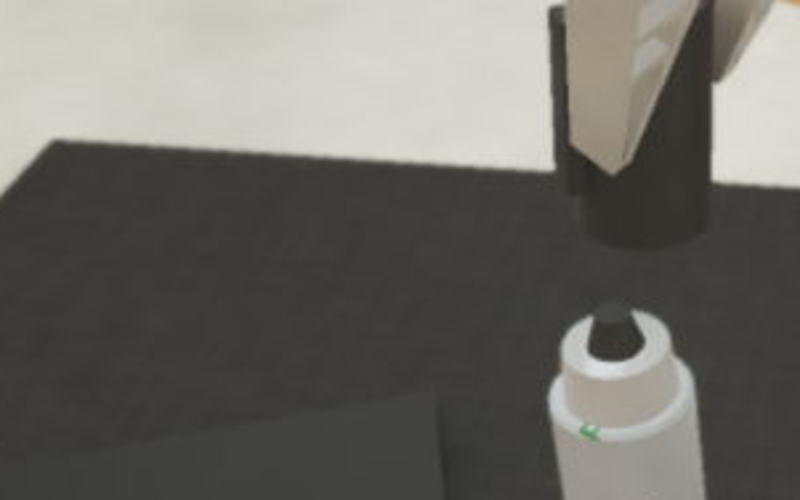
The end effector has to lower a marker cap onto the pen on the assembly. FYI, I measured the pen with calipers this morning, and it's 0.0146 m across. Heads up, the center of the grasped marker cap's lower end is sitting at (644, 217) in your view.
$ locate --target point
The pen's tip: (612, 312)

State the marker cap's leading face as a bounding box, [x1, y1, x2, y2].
[576, 184, 712, 251]

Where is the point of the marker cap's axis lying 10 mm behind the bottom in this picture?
(643, 147)

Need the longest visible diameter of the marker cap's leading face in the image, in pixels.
136

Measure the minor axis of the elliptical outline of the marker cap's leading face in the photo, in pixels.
67

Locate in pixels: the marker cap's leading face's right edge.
(711, 214)

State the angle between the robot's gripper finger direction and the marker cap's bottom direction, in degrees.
27

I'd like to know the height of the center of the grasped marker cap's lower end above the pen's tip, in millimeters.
4

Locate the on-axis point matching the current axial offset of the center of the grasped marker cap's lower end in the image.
(608, 288)

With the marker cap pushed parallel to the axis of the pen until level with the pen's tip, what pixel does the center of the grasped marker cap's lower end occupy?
(647, 240)

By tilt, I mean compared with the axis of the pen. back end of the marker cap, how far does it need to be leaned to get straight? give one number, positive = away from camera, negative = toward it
-5°

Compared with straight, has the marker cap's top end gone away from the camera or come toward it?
Away

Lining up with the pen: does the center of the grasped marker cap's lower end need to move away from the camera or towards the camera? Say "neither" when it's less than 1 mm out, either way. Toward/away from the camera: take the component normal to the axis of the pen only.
towards

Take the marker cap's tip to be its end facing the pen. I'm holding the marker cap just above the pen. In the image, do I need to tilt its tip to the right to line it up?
Yes

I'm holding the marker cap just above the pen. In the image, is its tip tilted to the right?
No

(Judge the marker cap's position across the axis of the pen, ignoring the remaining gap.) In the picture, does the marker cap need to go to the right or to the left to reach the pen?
It needs to go to the left.

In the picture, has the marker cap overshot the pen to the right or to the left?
It has overshot to the right.
